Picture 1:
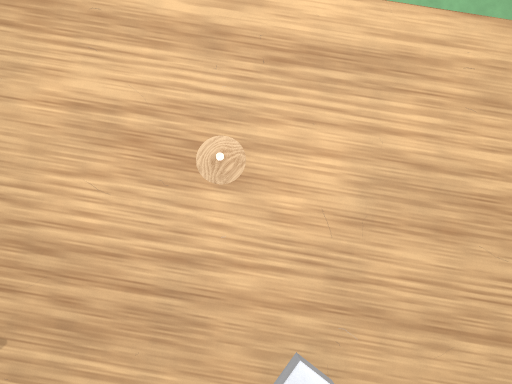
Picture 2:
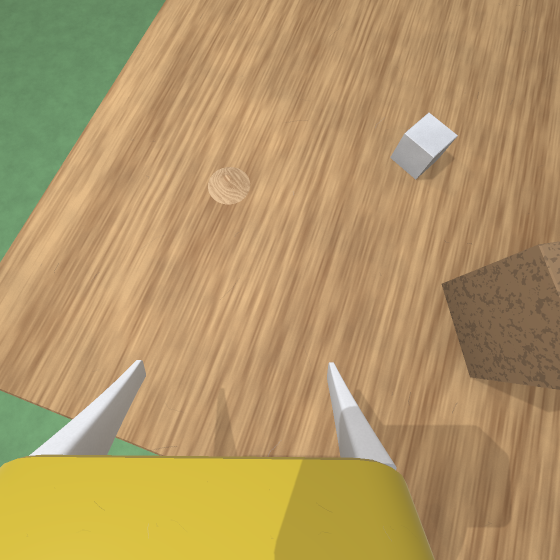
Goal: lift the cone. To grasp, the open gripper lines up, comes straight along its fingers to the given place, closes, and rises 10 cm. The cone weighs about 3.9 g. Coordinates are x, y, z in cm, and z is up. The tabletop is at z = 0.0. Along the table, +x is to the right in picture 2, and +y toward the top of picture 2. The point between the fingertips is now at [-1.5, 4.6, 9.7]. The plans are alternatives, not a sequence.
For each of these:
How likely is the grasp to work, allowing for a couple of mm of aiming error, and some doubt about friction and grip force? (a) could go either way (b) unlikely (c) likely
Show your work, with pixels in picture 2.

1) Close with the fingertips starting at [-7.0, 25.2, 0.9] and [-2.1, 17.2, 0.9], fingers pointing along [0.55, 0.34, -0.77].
Open fingertips: [200, 146] and [248, 220]
Their height above the table: 0.9 cm
Way in: clear.
The fingers overlap it by 0.2 cm from their tips.
They meet a corner or a slope.
That's too steep for friction to hold.
Answer: b

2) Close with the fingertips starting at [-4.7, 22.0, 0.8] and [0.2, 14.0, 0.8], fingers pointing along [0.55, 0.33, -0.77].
Open fingertips: [222, 175] and [272, 253]
Their height above the table: 0.8 cm
Way in: a finger hits the cone at [218, 177].
Answer: b
